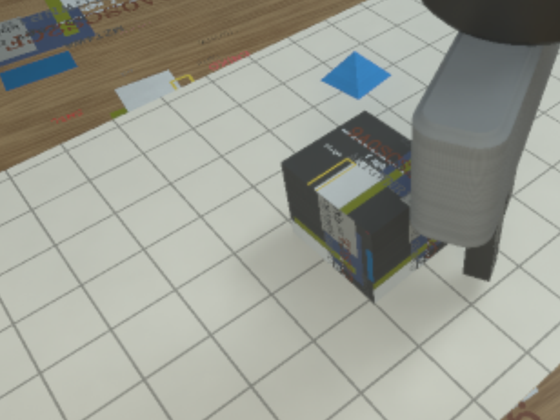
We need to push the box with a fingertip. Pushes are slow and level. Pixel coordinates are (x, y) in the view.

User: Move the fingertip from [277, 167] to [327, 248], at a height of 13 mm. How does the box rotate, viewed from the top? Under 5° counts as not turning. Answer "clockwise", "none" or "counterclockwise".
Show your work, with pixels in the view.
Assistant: In the view, it goes mostly down.
The center of mass is at [369, 203]. Projected to the push's height, it's at [370, 221].
The push's line passes left of the center of mass.
Pushing down, left of the center of mass, turns it counterclockwise.
Answer: counterclockwise
